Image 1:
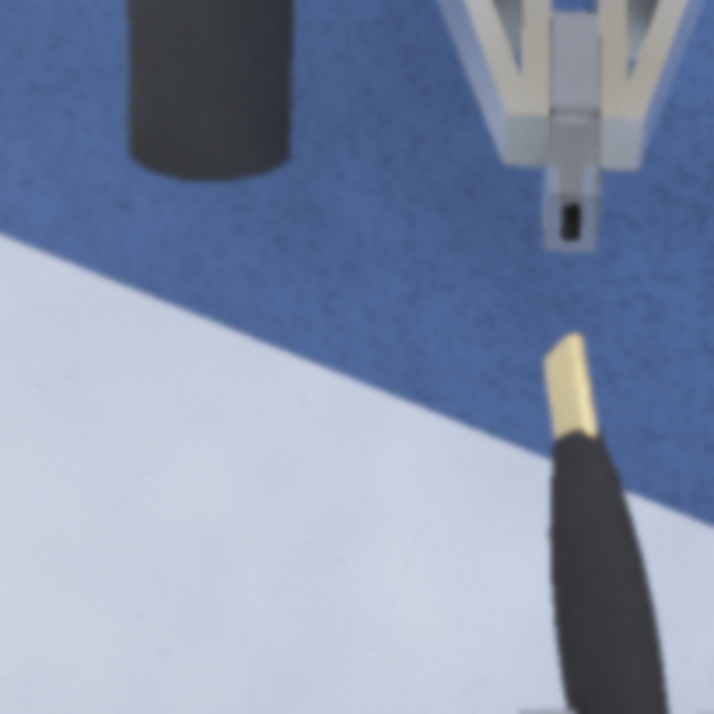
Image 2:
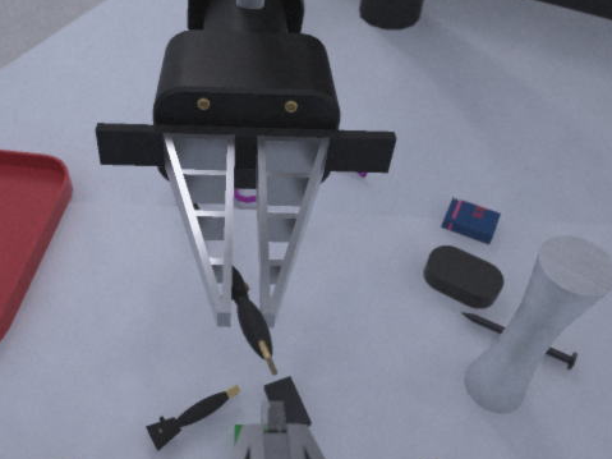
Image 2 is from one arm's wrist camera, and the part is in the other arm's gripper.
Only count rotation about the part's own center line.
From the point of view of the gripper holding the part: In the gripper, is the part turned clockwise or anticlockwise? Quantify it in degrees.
clockwise, 24°
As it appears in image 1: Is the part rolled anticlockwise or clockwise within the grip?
clockwise
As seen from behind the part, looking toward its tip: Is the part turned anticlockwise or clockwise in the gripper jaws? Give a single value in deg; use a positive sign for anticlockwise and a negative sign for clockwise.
-24
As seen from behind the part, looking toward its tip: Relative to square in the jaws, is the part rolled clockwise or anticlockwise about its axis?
clockwise
